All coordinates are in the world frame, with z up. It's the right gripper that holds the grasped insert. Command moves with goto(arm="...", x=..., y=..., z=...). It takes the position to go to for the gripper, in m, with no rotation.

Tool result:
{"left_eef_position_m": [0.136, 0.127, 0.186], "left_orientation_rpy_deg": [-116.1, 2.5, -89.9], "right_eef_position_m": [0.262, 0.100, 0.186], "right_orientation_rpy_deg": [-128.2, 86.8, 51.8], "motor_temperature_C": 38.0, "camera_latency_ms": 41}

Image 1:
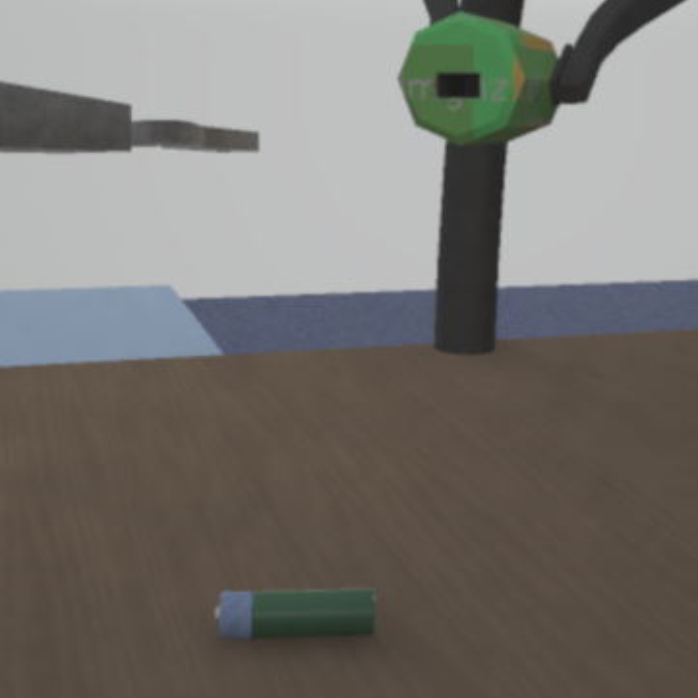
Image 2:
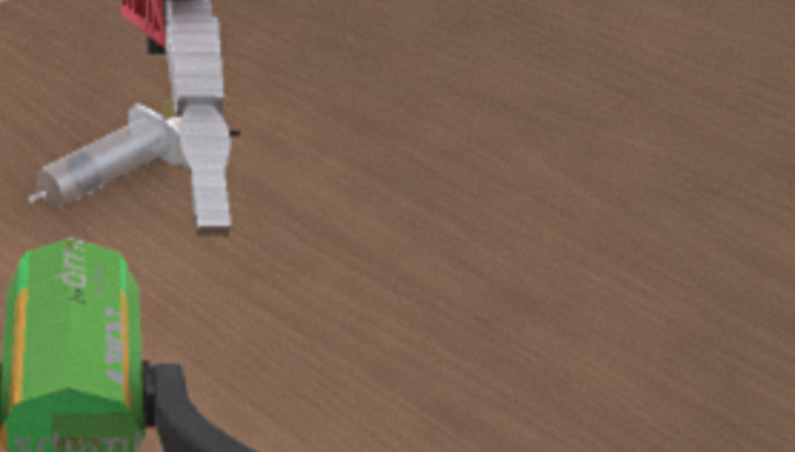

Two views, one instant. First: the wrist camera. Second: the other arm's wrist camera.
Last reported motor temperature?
38.0 C
